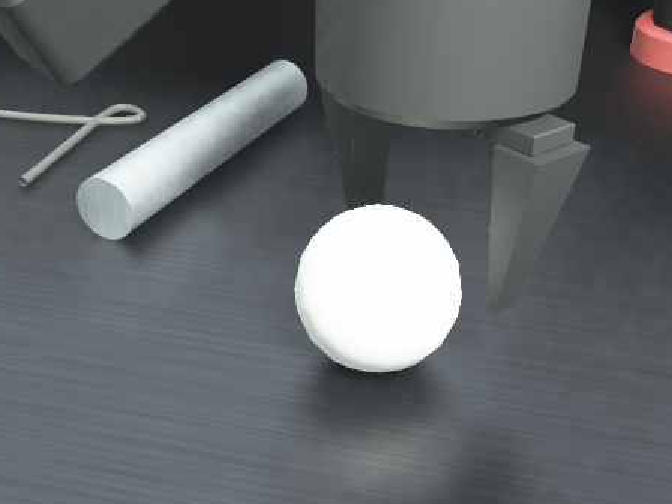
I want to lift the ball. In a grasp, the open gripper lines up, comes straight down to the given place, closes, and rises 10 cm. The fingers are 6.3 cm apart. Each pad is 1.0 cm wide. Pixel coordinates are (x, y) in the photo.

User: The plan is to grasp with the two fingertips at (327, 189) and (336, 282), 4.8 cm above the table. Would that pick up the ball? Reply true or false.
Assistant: false
